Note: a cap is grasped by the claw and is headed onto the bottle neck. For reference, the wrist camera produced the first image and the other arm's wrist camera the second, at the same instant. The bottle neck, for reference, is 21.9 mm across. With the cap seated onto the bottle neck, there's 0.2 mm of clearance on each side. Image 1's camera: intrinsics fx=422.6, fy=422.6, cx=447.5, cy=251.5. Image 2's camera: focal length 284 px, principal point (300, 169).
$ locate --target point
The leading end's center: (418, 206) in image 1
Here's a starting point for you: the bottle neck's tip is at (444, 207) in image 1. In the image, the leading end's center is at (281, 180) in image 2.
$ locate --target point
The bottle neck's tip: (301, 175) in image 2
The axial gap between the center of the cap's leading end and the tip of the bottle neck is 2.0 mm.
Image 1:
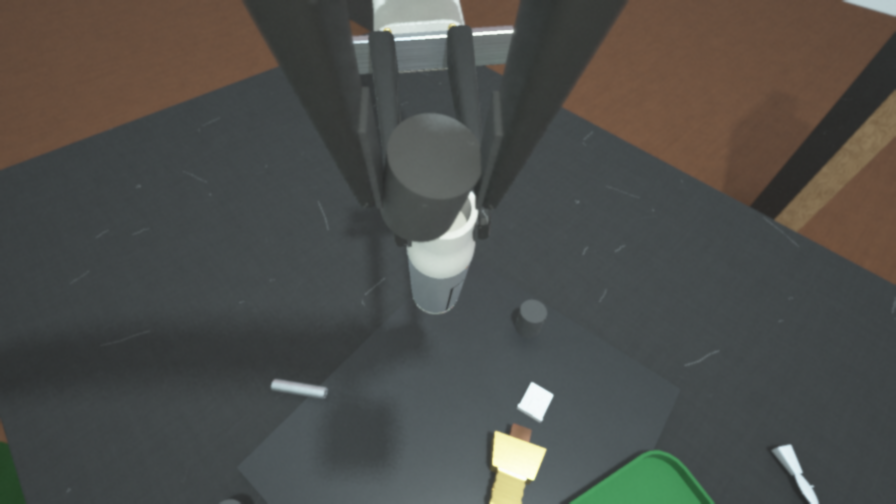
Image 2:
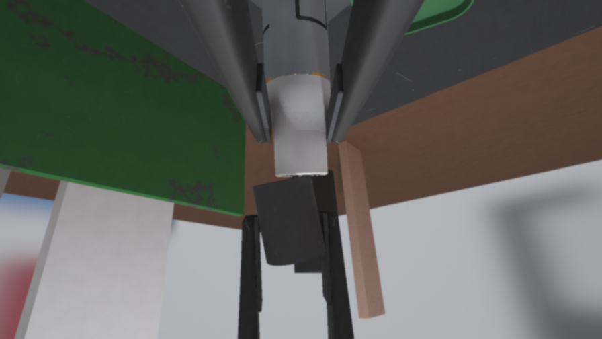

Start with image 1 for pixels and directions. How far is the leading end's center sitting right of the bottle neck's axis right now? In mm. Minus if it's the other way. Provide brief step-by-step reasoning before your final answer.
Leading end at (418, 206), bottle neck at (444, 207)
Gap along the axis ≈ 2.0 mm
Pushed straight on, it lands at (418, 209)
Its miss has a component of 25.8 px left
Scale that way ≈ 3.04 px/mm
Offset = 25.8 / 3.04 = 8.5 mm
=> -8.5
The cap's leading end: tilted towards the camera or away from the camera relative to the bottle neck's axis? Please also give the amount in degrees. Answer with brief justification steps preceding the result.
If it were straight, the cap would be seen about 25° from end-on
It's seen about 26° from end-on
Its back end leans 26 - 25 = 1° away from the camera, so its leading end points towards the camera
=> Towards, 1°
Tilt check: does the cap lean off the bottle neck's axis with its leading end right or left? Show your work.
Leading end at (418, 206)
30 mm back along its center line: (435, 157)
If it were straight, that would be at (417, 157)
The difference has a component of 17.7 px right
At about 3.89 px/mm, that's 17.7 / 3.89 = 4.6 mm
Its back end leans asin(4.6 / 30) = 9° that way, so its leading end points left
=> Left
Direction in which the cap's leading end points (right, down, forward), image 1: [-0.20, 0.32, 0.92]
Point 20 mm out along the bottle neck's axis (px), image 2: (303, 223)
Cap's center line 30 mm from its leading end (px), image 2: (295, 251)
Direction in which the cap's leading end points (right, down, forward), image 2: [-0.20, -0.98, 0.04]
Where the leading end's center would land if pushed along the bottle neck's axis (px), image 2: (281, 176)
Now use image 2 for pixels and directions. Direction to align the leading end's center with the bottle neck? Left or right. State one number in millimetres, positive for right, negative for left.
8.5
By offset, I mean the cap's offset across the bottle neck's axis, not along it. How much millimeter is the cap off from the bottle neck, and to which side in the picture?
8.5 mm to the left
